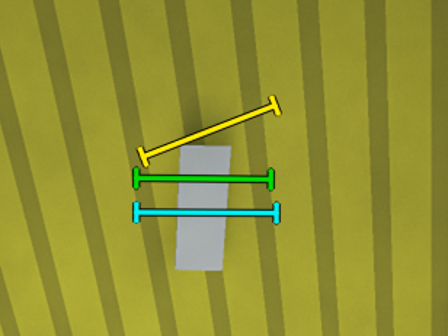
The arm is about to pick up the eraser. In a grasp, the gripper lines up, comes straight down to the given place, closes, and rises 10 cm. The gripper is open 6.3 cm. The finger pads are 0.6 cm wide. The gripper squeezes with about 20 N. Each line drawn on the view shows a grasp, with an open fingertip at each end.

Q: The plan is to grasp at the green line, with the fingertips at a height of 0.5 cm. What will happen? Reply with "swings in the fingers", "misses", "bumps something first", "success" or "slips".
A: success
